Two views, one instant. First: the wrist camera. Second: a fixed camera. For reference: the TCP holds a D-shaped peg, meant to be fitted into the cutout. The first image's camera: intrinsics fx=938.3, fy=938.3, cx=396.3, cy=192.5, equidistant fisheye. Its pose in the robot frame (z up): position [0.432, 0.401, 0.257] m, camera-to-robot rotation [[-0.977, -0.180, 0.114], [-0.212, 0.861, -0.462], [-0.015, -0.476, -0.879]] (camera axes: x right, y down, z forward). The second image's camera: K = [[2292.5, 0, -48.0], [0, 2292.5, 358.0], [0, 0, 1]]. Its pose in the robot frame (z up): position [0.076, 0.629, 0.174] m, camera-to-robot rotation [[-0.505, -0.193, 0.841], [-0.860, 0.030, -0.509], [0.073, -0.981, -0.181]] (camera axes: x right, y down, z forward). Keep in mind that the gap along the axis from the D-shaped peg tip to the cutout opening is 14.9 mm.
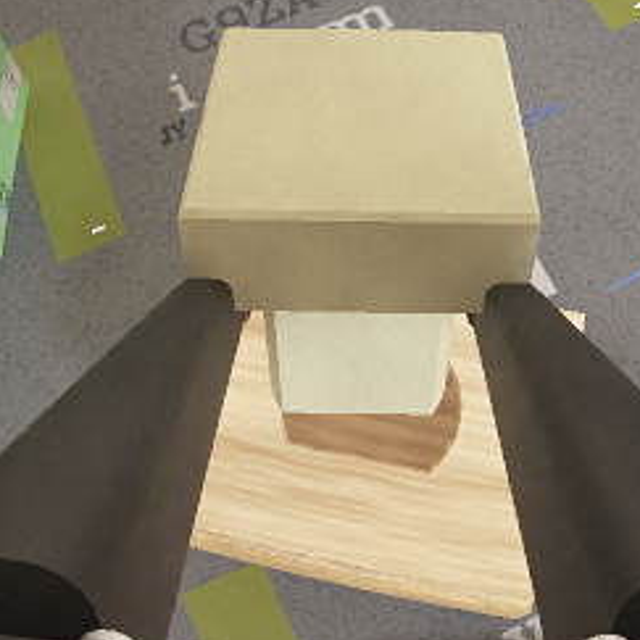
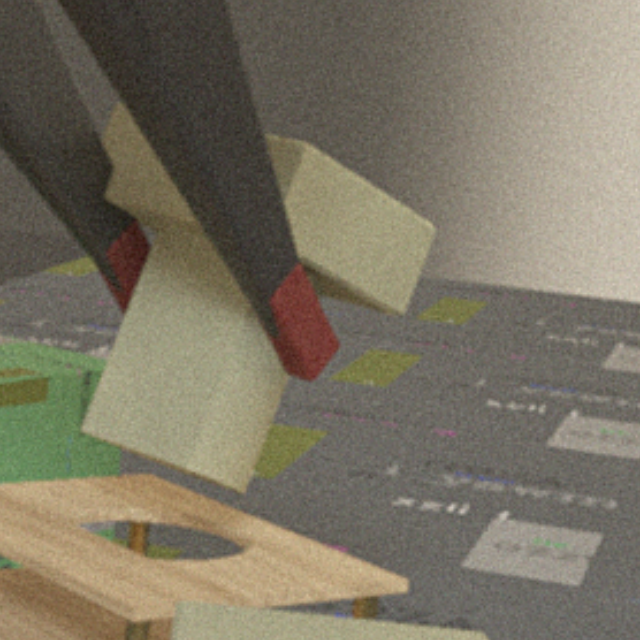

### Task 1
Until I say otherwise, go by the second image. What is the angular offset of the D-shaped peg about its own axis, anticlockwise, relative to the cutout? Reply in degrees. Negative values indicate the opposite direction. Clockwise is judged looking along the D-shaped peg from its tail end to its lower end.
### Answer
13
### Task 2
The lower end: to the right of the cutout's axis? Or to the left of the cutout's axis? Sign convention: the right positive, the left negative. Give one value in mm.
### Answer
0.4
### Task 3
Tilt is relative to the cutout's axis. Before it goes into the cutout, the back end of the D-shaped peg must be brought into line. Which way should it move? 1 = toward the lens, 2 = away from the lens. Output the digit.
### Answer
1
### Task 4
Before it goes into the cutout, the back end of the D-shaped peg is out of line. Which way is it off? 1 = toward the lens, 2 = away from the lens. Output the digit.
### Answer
2
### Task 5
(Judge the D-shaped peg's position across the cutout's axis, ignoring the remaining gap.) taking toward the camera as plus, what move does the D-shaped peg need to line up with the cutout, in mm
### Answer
+3.1 mm
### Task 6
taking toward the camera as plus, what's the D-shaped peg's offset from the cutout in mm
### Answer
-3.1 mm
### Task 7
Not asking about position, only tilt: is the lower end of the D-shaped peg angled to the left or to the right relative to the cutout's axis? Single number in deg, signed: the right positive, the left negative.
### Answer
-16
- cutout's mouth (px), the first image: [369, 404]
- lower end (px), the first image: [357, 373]
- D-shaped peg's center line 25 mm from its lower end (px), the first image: [358, 291]
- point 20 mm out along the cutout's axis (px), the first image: [364, 377]
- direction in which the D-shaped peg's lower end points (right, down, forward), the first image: [-0.04, 0.76, 0.65]
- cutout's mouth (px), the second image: [153, 533]
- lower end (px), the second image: [161, 461]
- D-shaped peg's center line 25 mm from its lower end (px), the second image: [204, 351]
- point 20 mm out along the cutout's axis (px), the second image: [161, 440]
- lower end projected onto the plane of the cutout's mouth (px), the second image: [155, 530]
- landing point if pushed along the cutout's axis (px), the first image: [361, 393]
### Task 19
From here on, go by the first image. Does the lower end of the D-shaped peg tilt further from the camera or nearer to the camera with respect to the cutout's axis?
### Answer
nearer
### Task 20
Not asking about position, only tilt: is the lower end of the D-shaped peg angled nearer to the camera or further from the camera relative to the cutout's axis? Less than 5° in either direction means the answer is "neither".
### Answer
nearer
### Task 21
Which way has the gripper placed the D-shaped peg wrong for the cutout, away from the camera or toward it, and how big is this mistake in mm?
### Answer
Away from the camera, 2.9 mm.
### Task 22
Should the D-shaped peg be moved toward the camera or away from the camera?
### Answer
toward the camera
